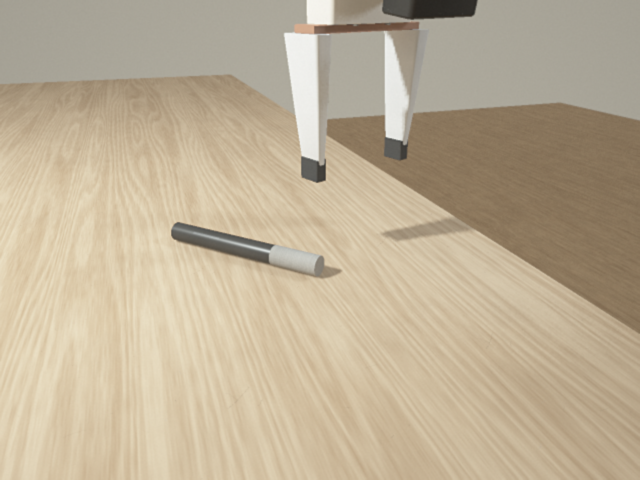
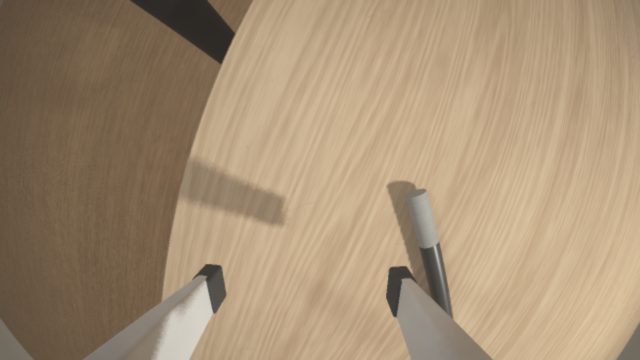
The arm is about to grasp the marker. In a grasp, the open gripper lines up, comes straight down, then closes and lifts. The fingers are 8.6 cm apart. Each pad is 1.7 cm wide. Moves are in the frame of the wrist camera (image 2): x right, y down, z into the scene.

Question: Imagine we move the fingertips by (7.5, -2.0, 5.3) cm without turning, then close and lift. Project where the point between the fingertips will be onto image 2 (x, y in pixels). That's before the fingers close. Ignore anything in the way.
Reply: (412, 227)

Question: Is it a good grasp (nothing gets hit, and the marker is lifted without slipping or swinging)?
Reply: Yes

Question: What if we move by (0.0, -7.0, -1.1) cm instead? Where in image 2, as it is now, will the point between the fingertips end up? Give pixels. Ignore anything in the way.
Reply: (301, 143)

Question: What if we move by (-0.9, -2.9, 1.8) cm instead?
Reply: (289, 223)
